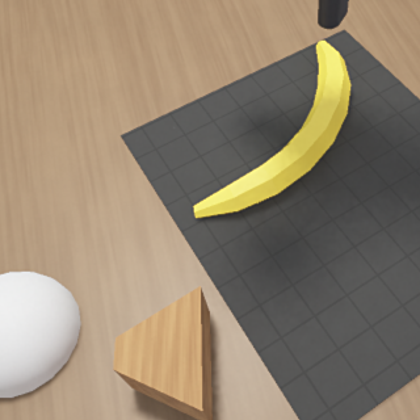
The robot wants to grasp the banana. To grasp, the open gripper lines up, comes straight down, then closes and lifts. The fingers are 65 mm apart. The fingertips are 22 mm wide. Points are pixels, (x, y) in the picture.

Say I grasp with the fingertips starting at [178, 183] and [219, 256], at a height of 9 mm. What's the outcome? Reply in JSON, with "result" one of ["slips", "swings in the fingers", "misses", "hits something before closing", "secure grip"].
{"result": "slips"}
